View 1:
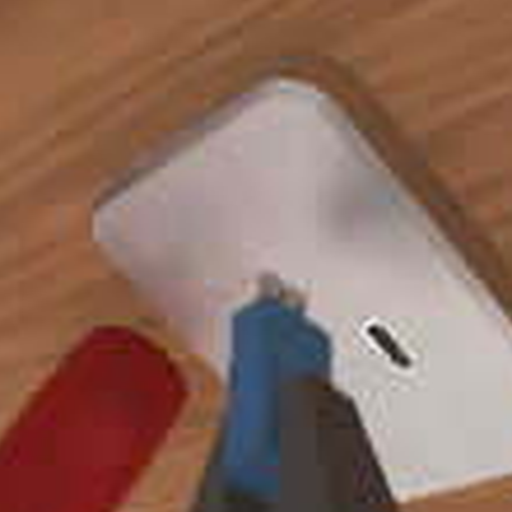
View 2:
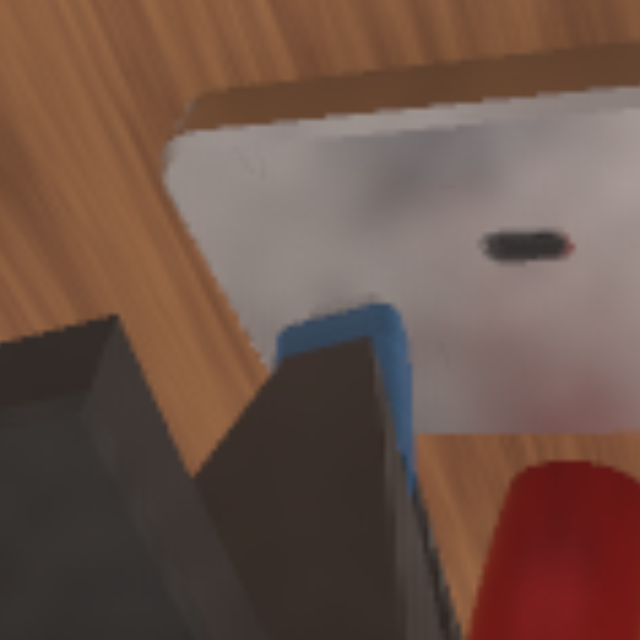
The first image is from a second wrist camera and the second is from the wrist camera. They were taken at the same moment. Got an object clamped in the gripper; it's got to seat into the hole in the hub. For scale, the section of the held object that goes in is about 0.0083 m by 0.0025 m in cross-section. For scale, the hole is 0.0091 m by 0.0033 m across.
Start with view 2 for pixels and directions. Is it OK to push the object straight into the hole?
Not yet. Tilt the object's back end 10° left and 22° farther from the camera, pivoting on its tip. Shift the object 16.8 mm right and 8.8 mm closer to the camera. Then push it straight in.
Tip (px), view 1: (282, 287)
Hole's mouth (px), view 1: (389, 346)
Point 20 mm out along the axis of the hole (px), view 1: (336, 445)
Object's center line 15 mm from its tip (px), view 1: (282, 375)
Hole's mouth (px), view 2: (526, 245)
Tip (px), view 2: (345, 308)
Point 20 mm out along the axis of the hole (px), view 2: (491, 389)
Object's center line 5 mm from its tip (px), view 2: (344, 331)
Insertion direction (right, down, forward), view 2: [0.25, -0.65, 0.72]
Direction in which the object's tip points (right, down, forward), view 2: [0.00, -0.37, 0.93]
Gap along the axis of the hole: 8.6 mm
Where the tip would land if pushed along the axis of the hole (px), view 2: (365, 253)
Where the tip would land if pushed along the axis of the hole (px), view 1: (308, 249)
